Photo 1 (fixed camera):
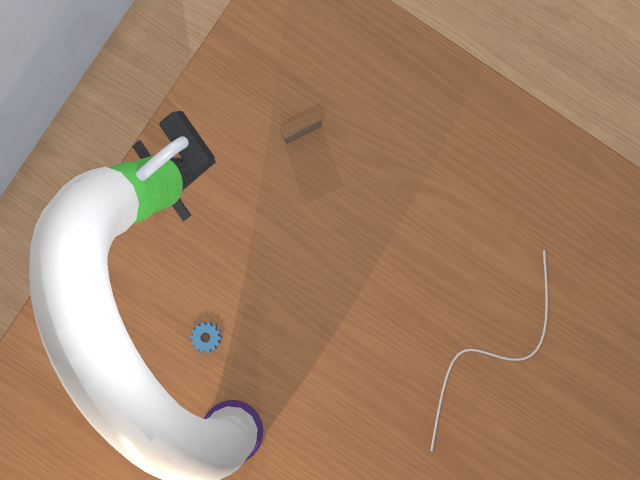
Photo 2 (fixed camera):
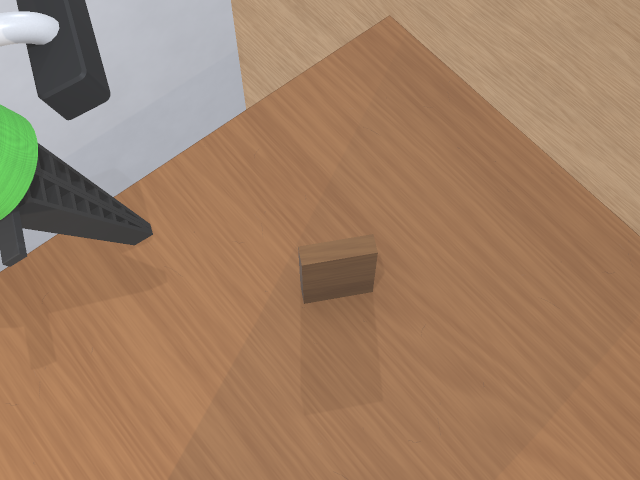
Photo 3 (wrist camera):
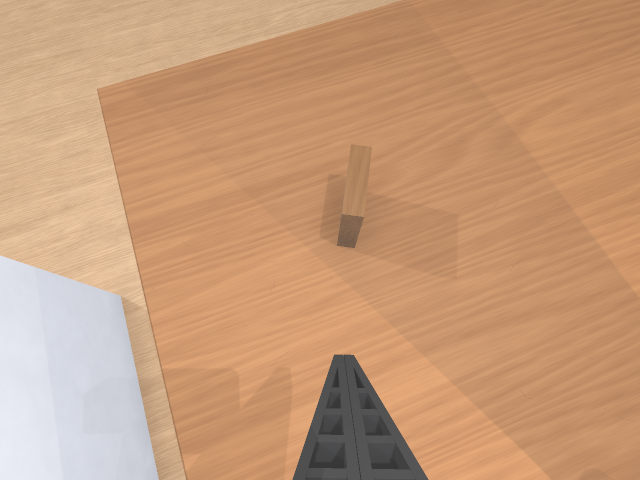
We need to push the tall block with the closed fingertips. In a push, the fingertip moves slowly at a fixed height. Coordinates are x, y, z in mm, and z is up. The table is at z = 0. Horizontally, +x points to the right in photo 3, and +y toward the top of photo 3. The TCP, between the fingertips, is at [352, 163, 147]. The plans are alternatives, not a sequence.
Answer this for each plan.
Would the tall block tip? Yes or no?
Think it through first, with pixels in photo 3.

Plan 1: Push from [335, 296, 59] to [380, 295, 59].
Center of mass: [353, 200]
Path: [310, 186] to [369, 187]
The push is 59 mm up, and the edge of the base is 9 mm past the center of mass.
Tipping takes table friction over about 0.2, and most tables have more.
Answer: Yes

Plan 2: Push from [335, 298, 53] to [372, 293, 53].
Center of mass: [353, 200]
Path: [310, 186] to [358, 192]
The push is 53 mm up, and the edge of the base is 8 mm past the center of mass.
Tipping takes table friction over about 0.2, and most tables have more.
Answer: Yes
